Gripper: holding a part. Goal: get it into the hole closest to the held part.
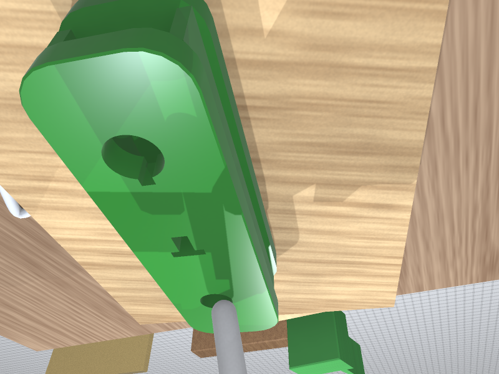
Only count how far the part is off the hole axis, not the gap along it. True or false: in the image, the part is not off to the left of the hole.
True

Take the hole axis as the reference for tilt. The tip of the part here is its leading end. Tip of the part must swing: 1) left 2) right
2

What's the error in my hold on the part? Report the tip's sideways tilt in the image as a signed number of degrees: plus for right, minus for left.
-11°

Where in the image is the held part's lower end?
(222, 301)

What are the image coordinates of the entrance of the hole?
(216, 301)

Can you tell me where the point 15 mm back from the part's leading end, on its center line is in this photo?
(229, 349)

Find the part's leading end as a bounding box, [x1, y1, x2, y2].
[216, 298, 227, 304]

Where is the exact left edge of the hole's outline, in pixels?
(200, 300)

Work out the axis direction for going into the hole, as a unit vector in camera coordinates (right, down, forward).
[0.01, -0.75, 0.66]

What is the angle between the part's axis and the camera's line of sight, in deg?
64°

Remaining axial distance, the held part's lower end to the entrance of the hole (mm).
0 mm

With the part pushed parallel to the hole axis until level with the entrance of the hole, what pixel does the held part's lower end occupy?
(222, 300)

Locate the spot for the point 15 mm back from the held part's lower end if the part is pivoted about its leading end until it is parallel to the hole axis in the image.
(219, 350)
